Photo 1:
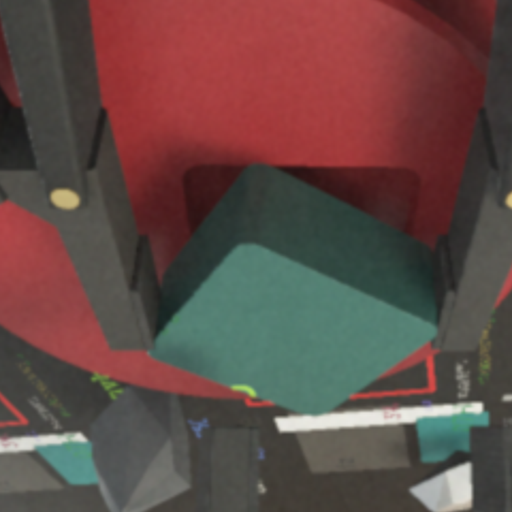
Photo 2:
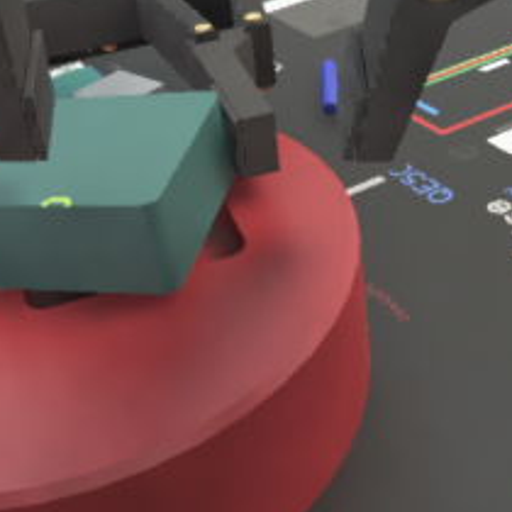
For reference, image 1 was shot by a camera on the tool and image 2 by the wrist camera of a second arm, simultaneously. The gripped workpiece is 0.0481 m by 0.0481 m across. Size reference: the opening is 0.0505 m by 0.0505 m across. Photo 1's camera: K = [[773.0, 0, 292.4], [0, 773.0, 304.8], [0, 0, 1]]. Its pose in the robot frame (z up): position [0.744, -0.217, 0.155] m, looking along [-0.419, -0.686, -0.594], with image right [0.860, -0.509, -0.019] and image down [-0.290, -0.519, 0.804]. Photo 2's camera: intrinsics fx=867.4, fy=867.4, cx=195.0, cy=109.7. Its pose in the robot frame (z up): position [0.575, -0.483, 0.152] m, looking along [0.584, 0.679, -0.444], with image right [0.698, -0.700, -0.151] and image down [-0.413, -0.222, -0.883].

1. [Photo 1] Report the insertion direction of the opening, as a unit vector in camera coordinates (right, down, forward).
[0.02, -0.80, 0.59]

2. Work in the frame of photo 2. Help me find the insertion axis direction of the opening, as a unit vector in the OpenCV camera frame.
[0.15, 0.88, 0.44]

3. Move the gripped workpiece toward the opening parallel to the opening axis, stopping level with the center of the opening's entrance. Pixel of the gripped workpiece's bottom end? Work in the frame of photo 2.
(117, 233)

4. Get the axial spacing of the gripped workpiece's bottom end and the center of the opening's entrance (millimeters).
2.2

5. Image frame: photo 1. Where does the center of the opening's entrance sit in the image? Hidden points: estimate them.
(300, 246)

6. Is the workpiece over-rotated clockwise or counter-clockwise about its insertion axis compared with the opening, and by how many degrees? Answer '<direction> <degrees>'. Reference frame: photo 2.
clockwise 32

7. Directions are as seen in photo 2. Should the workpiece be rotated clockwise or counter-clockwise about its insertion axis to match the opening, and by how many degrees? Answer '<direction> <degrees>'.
counter-clockwise 32

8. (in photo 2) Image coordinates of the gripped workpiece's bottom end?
(115, 225)

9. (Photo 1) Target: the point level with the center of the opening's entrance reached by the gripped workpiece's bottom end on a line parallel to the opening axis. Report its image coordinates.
(293, 257)

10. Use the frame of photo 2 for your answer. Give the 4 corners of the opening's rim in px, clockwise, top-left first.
(12, 197), (195, 150), (251, 250), (26, 314)

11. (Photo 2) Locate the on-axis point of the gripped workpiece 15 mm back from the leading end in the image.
(99, 171)

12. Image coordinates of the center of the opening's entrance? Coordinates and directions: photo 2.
(121, 222)

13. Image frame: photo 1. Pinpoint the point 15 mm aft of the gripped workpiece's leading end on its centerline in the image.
(288, 316)

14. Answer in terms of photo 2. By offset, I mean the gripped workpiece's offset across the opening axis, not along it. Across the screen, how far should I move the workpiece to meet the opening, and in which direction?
1.5 mm to the right

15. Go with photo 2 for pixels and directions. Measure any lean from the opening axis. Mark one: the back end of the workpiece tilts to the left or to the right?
left

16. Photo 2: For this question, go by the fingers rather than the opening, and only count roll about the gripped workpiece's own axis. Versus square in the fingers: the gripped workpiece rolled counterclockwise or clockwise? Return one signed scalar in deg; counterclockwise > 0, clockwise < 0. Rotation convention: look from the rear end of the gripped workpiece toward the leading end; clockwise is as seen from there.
-32

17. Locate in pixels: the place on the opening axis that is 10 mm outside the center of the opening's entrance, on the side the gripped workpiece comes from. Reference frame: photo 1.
(300, 280)

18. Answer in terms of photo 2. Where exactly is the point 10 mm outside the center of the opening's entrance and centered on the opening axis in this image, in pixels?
(113, 187)

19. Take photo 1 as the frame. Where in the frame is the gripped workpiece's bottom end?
(293, 265)

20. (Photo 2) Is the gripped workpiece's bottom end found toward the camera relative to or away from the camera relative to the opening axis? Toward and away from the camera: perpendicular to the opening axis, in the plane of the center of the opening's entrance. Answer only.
Toward

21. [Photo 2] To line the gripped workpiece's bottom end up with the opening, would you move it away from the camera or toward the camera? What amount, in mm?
4.3 mm away

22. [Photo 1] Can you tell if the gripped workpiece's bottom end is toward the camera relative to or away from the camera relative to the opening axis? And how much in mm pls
4.2 mm away

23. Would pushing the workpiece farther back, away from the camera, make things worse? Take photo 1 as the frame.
Yes
